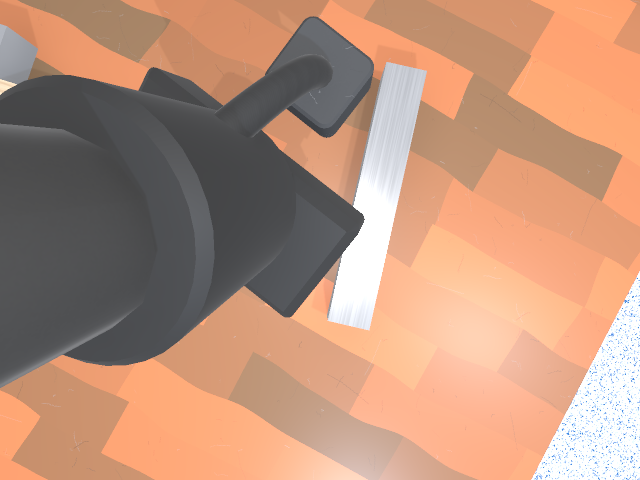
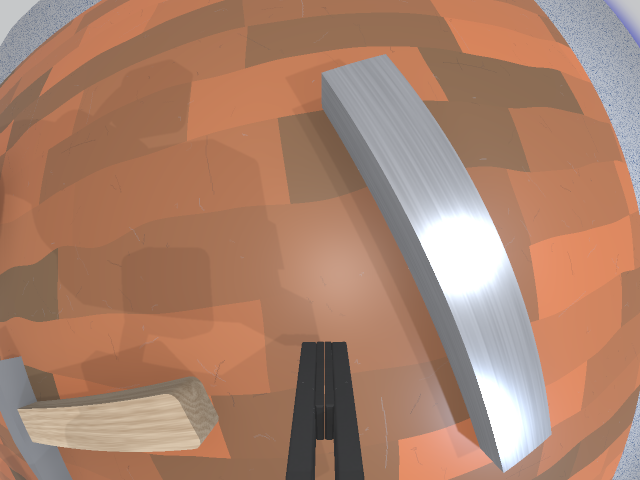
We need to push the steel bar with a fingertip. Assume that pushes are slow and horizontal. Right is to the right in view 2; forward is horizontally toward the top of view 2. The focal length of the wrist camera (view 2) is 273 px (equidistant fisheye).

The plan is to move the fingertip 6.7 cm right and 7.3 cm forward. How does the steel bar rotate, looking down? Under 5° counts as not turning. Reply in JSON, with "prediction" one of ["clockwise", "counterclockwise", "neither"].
{"prediction": "clockwise"}

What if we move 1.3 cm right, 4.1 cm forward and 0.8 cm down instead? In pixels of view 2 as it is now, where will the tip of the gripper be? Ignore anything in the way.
(357, 252)
